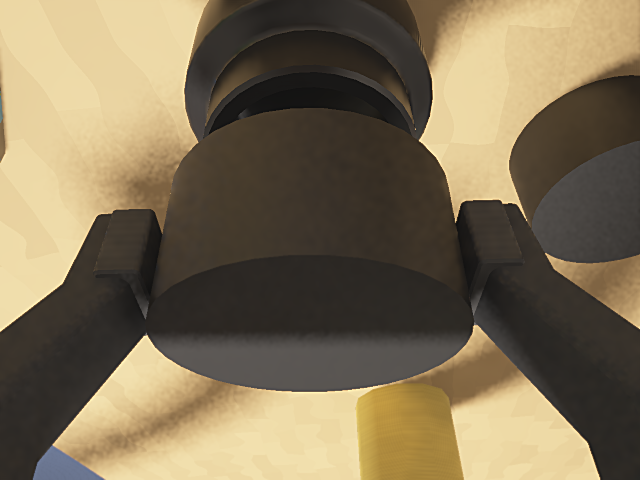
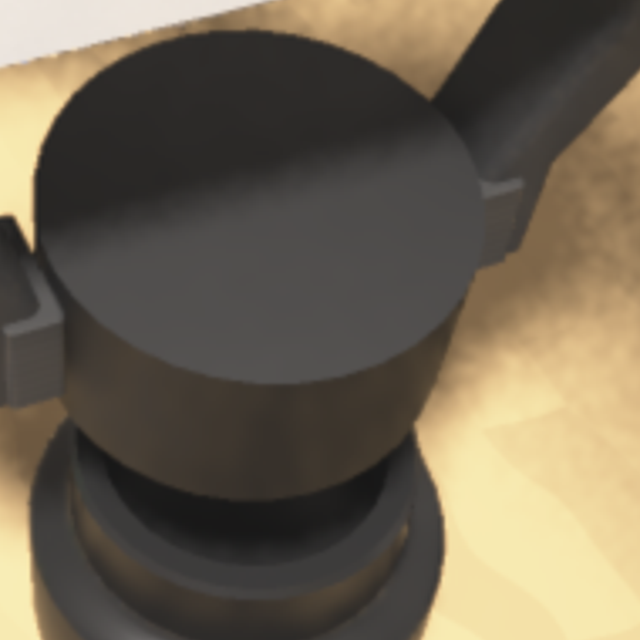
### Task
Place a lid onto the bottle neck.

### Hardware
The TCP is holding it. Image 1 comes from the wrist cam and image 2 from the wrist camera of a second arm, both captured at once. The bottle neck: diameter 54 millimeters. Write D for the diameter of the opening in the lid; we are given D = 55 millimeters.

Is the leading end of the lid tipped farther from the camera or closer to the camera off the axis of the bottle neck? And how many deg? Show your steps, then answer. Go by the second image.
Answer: Leading end at [236, 318]
20 mm back along its center line: [250, 236]
If it were straight, that would be at [246, 225]
The difference has a component of 9.6 px closer to the camera
At about 5.4 px/mm, that's 9.6 / 5.4 = 1.8 mm
Its tail end leans asin(1.8 / 20) = 5° that way, so its leading end points farther from the camera
So: 5° farther
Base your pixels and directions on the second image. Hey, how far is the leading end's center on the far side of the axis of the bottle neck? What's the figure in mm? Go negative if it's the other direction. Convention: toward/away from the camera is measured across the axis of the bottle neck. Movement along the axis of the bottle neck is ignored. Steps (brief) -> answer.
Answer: The second image: leading end at [236, 318], bottle neck at [244, 438]
The first image: leading end at [310, 211], bottle neck at [310, 162]
Let g be the gap along the axis, d the offset away from the second image's camera, and s the offset to the right in the second image
s ≈ -3.2 mm
In the second image it looks 17.0 mm out along the axis: 0.58 g + 0.82 d + 0.01 s = 17.0
In the first image it looks 10.5 mm out along the axis: 0.67 g - 0.64 d + 0.37 s = 10.5
Solving: g = 22.2 mm, d = 5.0 mm
So: +5.0
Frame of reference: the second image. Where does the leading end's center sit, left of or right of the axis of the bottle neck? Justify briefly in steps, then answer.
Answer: Leading end at [236, 318], bottle neck at [244, 438]
Gap along the axis ≈ 22.2 mm
Pushed straight on, it lands at [226, 409]
Its miss has a component of 20.6 px left
Scale that way ≈ 6.51 px/mm
Offset = 20.6 / 6.51 = 3.2 mm
So: left
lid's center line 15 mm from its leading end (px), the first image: [310, 271]
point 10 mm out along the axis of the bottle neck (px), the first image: [311, 190]
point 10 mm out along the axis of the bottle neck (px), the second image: [249, 399]
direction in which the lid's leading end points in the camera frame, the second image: [0.00, 0.62, 0.79]
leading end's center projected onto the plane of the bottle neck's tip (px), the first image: [309, 144]
